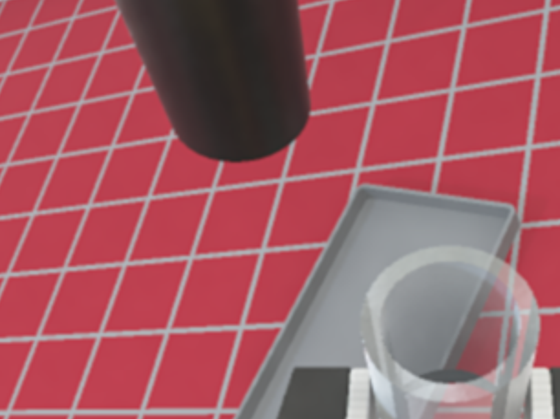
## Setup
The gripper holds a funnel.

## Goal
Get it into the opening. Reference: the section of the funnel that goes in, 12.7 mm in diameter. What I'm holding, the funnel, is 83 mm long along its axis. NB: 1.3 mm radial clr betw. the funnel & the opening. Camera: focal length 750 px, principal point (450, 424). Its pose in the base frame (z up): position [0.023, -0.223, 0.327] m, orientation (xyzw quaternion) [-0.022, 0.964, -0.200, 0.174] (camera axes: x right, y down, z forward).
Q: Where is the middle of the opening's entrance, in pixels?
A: (450, 320)
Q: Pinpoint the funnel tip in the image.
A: (240, 107)
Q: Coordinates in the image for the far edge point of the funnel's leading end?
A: (235, 56)
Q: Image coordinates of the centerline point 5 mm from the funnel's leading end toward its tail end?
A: (224, 49)
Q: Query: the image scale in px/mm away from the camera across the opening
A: 8.1
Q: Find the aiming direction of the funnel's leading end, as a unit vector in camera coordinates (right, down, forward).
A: [-0.04, 0.38, 0.92]
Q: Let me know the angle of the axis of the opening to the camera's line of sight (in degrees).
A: 30
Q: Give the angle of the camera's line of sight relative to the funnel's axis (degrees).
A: 46
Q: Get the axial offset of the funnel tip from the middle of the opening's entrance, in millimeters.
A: 29.3
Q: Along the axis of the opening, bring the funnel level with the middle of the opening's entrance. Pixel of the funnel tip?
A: (310, 315)
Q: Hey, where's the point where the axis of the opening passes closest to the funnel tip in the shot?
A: (450, 113)
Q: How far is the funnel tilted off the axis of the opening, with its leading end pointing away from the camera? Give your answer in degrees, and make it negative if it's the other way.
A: 1
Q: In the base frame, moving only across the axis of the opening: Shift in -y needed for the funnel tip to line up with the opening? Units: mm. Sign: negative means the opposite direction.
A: 1.1
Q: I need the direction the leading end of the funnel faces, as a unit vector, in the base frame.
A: [0.37, 0.00, -0.93]
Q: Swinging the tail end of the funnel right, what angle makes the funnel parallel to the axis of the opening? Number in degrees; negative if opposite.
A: -2
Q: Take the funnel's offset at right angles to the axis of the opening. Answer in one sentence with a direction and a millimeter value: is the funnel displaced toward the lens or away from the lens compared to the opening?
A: It is displaced 3.3 mm away from the lens.
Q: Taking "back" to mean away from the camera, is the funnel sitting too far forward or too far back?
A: too far back
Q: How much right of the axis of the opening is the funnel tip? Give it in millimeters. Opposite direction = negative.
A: -14.8
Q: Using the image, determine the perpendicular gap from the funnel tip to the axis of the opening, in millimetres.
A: 15.2
